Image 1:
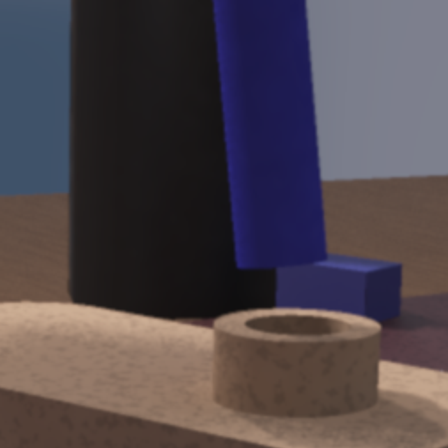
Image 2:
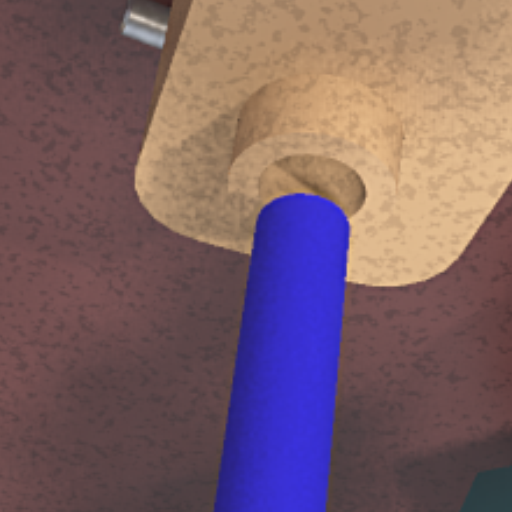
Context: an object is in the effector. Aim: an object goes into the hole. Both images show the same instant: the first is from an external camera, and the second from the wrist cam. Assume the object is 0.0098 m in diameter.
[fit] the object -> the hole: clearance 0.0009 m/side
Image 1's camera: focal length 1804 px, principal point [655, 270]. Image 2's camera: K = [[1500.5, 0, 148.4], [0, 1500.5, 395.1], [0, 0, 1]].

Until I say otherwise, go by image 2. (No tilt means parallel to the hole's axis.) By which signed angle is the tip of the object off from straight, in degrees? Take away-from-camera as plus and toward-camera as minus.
+8°
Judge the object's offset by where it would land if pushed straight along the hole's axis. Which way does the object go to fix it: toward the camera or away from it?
Away from the camera, 1.9 mm.
